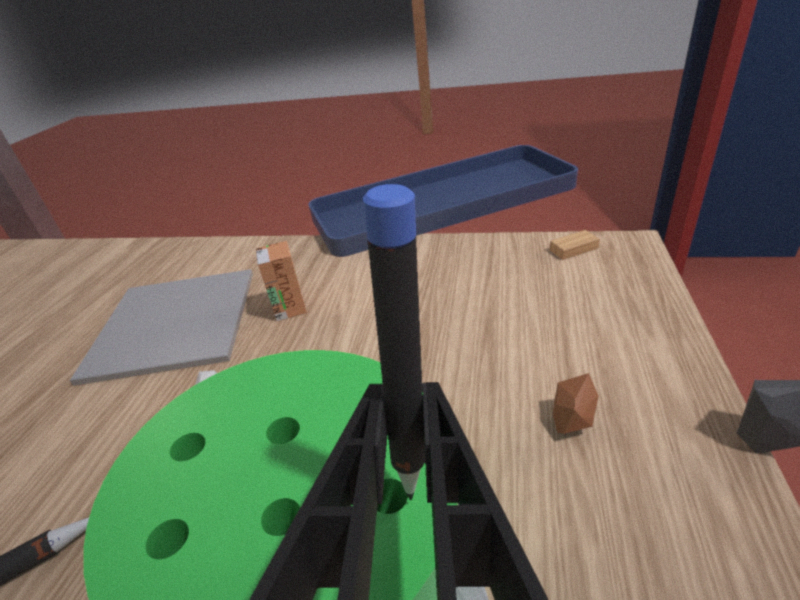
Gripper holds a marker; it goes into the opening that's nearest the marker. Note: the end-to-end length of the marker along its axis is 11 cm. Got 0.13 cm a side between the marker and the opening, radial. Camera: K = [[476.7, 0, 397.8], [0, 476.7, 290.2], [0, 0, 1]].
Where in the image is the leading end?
[410, 499]
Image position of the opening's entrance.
[388, 495]
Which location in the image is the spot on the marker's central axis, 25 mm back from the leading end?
[407, 451]
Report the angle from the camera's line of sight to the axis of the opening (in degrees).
32
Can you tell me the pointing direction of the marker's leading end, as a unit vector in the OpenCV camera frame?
[0.06, 0.83, 0.55]
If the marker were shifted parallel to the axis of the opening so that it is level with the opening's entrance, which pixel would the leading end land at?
[411, 504]
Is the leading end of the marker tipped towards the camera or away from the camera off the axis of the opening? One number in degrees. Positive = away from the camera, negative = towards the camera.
-1
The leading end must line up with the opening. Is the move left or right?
left
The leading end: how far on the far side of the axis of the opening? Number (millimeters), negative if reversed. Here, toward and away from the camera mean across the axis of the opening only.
-4
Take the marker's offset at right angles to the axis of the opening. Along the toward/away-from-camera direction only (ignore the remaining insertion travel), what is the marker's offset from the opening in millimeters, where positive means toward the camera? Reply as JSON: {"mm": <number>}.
{"mm": 4}
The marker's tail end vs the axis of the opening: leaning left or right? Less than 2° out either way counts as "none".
none
